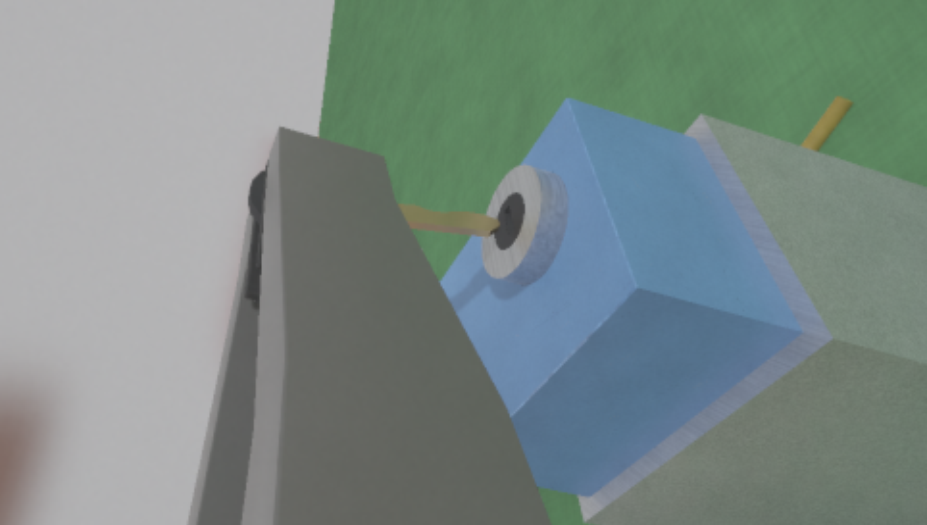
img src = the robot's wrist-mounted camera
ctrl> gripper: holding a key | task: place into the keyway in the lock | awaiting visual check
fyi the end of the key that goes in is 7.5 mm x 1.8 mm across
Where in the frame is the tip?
[497, 225]
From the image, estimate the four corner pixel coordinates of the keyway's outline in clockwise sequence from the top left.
[509, 204], [514, 230], [509, 238], [503, 212]
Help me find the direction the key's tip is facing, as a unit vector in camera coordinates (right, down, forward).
[0.98, 0.12, 0.15]
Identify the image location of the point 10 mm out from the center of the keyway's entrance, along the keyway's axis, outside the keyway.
[468, 209]
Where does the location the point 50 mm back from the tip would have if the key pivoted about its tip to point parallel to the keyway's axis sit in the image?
[287, 166]
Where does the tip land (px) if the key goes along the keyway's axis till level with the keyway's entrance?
[505, 227]
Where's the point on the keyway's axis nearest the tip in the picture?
[501, 219]
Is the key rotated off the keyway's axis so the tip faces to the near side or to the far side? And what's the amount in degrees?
near side, 1°
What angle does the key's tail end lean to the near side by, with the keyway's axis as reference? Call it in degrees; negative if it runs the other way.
-1
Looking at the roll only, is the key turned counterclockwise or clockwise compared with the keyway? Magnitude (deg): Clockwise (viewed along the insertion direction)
Unclear from this view: probably between 15° clockwise and 13° counterclockwise. I'd look again from closer, or from another side.
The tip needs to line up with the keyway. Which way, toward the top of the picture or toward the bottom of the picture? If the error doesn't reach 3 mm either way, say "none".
none
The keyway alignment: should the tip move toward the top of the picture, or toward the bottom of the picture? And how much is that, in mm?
up, 1.6 mm
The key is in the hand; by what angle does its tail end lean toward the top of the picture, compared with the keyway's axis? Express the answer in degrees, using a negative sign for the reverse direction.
-8
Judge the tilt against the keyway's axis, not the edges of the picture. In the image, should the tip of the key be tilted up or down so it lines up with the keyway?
down
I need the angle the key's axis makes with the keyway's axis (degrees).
8°
